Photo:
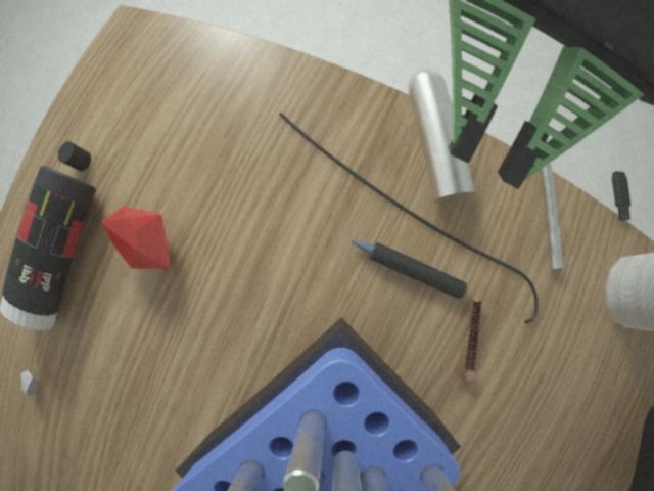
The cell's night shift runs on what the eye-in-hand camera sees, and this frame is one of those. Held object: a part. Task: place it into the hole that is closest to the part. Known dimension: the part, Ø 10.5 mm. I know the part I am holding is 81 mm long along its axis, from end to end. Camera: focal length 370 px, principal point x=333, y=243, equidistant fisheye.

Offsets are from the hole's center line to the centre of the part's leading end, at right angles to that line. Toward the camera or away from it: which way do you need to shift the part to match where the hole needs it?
Toward

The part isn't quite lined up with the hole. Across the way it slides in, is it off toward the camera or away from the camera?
away

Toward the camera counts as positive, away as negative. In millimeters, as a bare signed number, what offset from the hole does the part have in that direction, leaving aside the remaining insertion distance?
-2.0
